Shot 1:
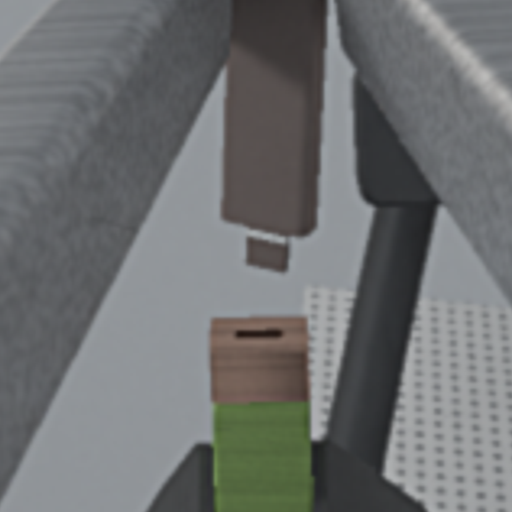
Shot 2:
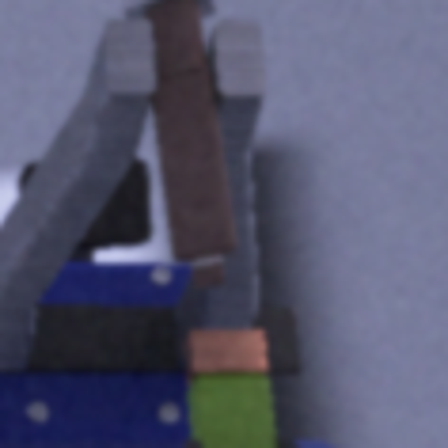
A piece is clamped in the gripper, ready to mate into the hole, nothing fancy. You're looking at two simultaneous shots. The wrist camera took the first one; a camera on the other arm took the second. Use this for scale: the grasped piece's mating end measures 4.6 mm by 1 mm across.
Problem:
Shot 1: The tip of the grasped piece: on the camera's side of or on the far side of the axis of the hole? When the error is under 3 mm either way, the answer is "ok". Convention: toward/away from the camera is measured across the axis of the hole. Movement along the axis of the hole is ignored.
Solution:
ok

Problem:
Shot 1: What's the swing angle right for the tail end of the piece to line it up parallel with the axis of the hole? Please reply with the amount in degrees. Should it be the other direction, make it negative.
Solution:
-3.6

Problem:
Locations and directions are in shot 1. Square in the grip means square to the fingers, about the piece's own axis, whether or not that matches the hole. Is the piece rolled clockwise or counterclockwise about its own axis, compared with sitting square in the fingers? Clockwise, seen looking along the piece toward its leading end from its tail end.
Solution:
Clockwise

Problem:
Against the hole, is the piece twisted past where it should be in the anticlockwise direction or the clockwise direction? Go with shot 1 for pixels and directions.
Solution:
clockwise

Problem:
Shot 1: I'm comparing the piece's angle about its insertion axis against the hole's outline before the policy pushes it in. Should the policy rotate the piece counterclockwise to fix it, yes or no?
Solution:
Yes.

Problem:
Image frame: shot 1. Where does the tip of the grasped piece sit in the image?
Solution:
(266, 267)

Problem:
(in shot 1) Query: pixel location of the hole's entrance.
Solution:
(259, 334)

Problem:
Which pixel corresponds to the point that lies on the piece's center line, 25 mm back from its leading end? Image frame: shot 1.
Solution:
(276, 37)

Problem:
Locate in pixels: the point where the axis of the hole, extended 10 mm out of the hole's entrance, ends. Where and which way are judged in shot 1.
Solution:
(256, 251)

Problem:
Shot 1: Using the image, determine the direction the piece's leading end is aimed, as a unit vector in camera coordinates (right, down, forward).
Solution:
[-0.03, 0.96, 0.29]

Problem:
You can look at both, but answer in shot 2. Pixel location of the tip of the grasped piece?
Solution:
(209, 286)

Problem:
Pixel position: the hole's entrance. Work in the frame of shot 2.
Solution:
(222, 337)

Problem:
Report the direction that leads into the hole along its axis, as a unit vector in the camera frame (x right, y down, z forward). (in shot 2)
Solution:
[0.03, 0.94, -0.33]

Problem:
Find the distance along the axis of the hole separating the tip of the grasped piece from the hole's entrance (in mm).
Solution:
8.6 mm

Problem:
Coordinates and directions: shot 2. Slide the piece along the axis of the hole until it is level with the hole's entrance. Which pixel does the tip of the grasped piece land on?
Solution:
(214, 339)

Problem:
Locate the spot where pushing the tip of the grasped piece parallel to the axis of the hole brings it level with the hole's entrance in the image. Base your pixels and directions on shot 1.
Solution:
(268, 338)

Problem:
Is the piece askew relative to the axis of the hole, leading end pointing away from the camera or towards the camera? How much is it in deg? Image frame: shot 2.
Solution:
Away, 4.8°

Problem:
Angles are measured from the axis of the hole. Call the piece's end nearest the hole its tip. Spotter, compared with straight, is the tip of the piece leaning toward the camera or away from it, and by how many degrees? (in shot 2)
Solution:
Away from the camera, 4.8°
